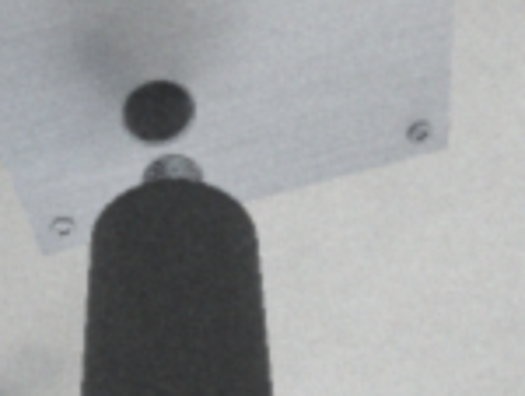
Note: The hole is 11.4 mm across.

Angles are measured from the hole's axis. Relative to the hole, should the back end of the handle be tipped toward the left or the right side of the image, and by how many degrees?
Toward the right side, 9 degrees
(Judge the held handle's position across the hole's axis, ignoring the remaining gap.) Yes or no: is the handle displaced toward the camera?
No
